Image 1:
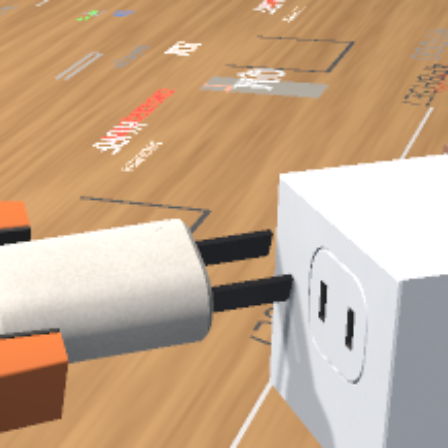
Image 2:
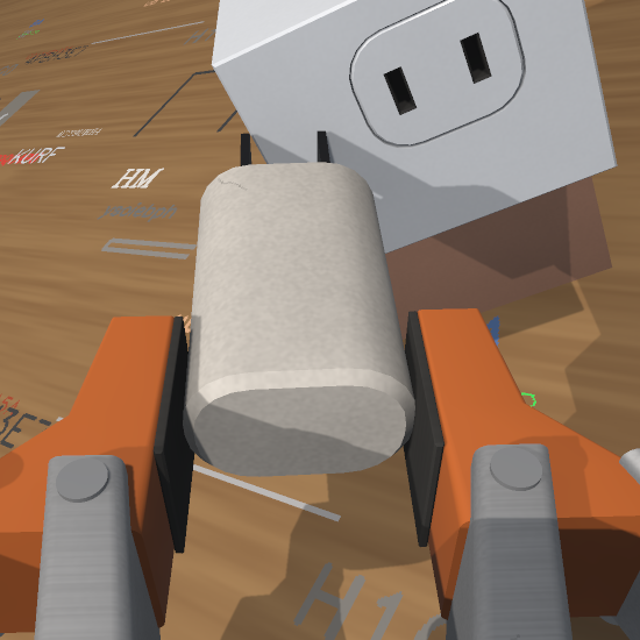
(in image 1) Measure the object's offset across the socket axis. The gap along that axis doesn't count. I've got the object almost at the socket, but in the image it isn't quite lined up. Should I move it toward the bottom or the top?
bottom

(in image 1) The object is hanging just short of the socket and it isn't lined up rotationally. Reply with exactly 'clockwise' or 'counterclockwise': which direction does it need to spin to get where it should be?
counterclockwise

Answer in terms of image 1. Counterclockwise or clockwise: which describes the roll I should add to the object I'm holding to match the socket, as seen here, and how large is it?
Counterclockwise, 24°.

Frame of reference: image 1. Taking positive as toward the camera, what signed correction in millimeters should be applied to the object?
+25.4 mm

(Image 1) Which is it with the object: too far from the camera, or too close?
Too far from the camera, 25.4 mm.

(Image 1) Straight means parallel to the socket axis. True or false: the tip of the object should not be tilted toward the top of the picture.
True
